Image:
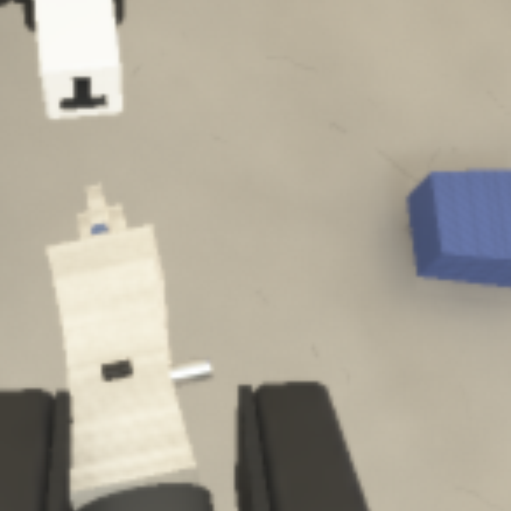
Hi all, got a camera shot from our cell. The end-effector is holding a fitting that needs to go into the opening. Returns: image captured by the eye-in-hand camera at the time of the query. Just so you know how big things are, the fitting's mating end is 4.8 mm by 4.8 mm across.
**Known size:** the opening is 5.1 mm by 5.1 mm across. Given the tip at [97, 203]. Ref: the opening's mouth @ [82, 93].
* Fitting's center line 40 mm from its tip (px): [137, 490]
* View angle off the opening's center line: 51°
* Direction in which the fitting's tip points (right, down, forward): [-0.12, -0.74, 0.66]
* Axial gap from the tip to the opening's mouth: 11 mm
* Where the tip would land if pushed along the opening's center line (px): [88, 114]
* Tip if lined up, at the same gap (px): [91, 183]

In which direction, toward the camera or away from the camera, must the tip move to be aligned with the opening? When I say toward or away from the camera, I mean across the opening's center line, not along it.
Toward

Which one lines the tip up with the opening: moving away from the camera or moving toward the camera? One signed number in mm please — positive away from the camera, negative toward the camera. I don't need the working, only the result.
-4

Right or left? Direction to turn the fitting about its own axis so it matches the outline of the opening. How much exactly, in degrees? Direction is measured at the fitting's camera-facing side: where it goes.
Can't tell exactly from this view: probably between 2° right and 30° right. I'd look again from closer, or from another side.

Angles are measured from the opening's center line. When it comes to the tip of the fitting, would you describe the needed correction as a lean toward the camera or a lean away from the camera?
Toward

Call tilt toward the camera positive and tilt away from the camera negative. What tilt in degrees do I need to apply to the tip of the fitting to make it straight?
+20°
